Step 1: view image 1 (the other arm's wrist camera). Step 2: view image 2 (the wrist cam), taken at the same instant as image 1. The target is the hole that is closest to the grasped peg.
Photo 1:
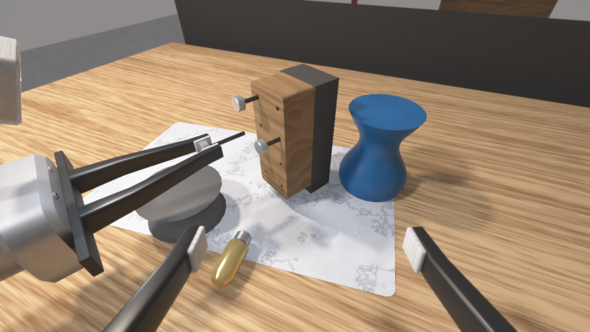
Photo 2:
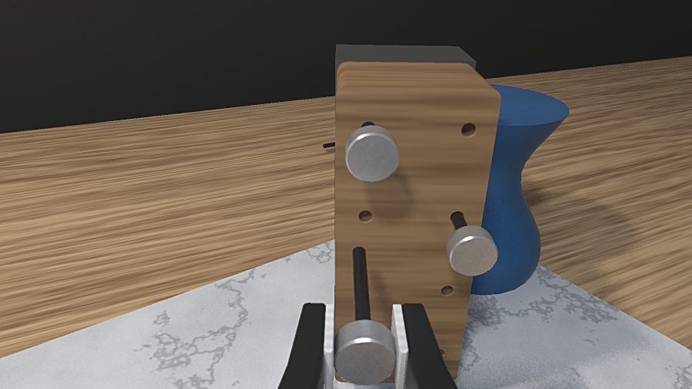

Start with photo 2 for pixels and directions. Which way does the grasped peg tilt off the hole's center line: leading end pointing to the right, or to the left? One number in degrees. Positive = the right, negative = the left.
0
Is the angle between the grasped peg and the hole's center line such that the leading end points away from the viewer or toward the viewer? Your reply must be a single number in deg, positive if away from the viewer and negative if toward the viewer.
0
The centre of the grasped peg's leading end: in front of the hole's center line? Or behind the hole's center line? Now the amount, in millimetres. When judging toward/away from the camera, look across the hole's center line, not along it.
2.0 mm behind
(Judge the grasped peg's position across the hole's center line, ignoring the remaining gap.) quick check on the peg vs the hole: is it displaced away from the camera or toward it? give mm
away from the camera, 2.0 mm
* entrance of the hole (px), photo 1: [260, 125]
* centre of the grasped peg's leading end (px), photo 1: [244, 133]
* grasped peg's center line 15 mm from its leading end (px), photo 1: [230, 138]
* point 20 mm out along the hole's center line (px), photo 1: [243, 132]
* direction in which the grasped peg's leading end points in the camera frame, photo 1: [0.76, -0.42, 0.50]
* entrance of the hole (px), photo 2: [365, 216]
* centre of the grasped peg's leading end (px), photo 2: [359, 252]
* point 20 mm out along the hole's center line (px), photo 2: [368, 249]
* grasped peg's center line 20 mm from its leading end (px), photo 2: [361, 293]
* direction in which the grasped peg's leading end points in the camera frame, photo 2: [-0.01, -0.45, 0.89]
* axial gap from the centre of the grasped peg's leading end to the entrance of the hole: 18.4 mm
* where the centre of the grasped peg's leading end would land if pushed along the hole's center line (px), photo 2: [357, 222]
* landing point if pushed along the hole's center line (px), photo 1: [259, 126]
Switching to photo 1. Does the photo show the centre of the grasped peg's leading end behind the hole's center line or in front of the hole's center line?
behind
